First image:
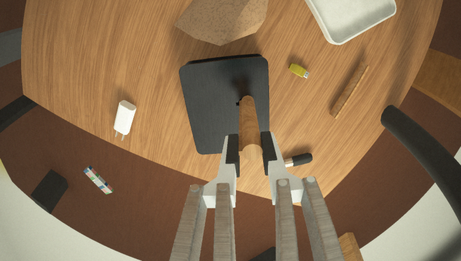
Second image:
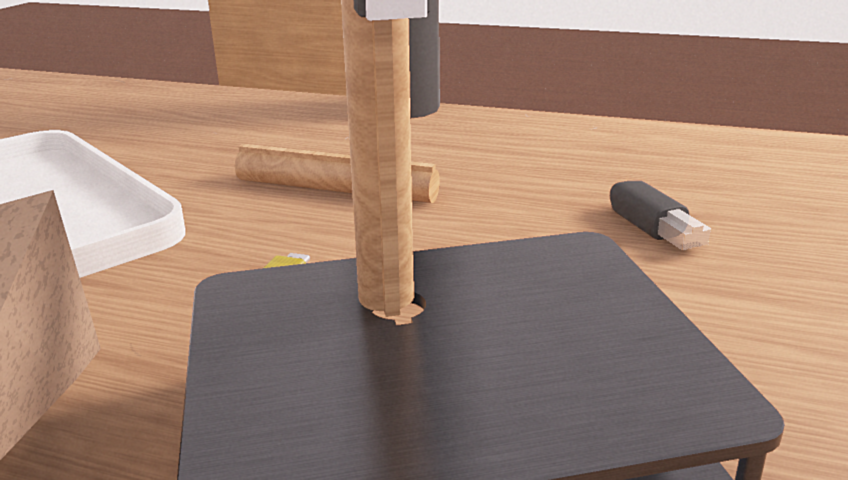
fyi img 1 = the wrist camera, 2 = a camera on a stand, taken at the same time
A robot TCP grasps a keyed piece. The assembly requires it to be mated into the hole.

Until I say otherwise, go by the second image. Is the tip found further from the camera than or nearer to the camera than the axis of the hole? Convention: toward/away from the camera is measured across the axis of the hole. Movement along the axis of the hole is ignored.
Further
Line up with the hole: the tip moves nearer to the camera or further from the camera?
Nearer
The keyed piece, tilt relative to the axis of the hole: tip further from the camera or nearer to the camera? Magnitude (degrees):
Further, 2°
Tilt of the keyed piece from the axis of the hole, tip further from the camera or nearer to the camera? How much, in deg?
Further, 2°
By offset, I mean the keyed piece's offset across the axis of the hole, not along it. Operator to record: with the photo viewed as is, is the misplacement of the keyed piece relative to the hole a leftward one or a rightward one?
Leftward
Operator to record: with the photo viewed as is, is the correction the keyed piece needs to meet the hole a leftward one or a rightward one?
Rightward
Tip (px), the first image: (247, 101)
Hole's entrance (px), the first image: (244, 103)
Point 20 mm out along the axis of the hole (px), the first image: (245, 110)
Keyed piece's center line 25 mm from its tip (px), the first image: (248, 110)
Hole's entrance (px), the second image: (397, 304)
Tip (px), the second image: (386, 296)
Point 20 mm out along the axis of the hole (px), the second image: (395, 233)
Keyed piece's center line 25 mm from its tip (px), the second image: (382, 209)
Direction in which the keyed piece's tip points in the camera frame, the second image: [0.00, 0.87, 0.49]
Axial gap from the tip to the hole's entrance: 0.5 mm
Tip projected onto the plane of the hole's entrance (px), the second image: (386, 298)
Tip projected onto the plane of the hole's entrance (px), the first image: (247, 101)
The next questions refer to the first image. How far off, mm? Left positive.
-4.0 mm
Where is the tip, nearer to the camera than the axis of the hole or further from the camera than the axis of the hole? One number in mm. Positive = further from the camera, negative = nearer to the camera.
-2.0
